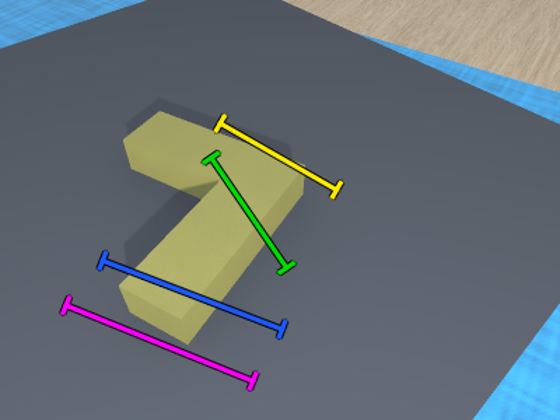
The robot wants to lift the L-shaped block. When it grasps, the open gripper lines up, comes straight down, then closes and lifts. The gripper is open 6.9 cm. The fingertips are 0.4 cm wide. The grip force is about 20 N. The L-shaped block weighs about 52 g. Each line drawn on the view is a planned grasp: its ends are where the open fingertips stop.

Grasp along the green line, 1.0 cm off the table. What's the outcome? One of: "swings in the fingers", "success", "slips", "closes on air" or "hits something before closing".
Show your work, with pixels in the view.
Open fingertips: (211, 157) and (286, 267)
Way in: a finger hits the L-shaped block at (211, 143).
Answer: hits something before closing
